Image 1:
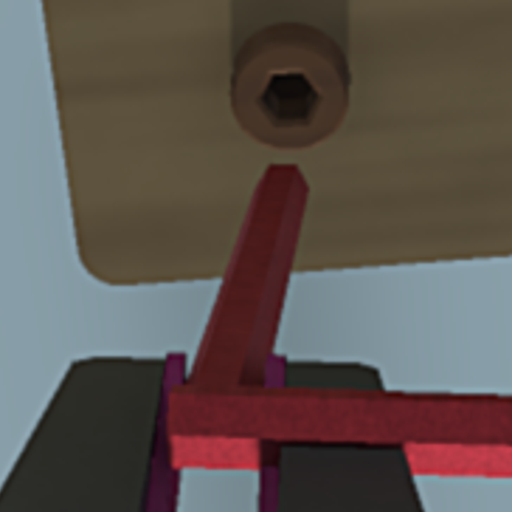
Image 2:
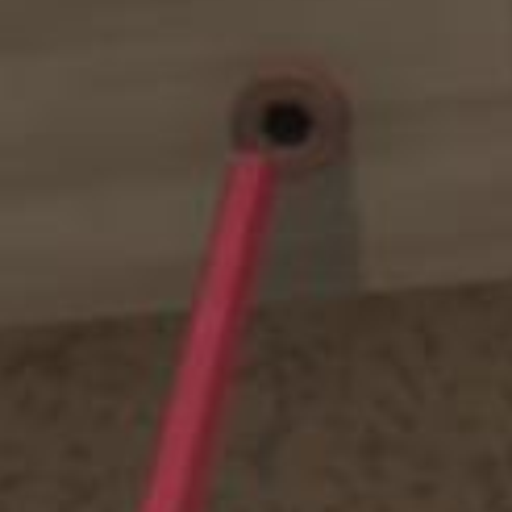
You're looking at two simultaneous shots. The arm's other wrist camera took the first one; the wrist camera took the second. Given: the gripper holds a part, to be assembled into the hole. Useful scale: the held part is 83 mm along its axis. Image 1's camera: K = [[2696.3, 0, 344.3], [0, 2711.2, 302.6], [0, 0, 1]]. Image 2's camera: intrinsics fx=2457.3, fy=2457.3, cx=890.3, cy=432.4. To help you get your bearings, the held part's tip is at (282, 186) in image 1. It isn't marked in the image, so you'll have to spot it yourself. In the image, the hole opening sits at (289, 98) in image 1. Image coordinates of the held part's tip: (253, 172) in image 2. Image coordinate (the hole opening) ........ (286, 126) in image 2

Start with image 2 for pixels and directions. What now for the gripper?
Swing the part's tail end 16.1 degrees up in the image, pivoting on its tip. Roll it 6.3 degrees counterclockwise, as seen from its tail end. Then guide it straight in.
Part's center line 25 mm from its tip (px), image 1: (267, 239)
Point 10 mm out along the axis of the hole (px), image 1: (286, 146)
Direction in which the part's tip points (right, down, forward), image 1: [0.02, -0.19, 0.98]
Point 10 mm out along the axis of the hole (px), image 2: (267, 153)
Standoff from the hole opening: 17.4 mm
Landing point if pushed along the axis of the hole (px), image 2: (287, 125)
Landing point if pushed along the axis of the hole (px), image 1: (288, 100)
